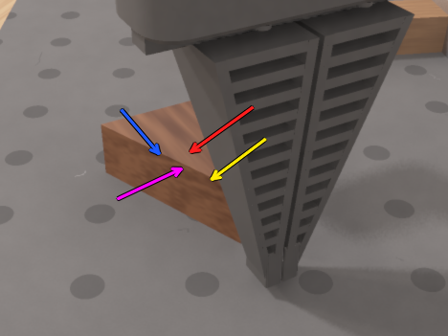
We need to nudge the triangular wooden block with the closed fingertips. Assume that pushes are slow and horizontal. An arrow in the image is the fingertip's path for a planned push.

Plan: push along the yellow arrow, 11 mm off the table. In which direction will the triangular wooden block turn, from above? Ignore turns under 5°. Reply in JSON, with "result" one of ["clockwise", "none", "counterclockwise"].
{"result": "clockwise"}
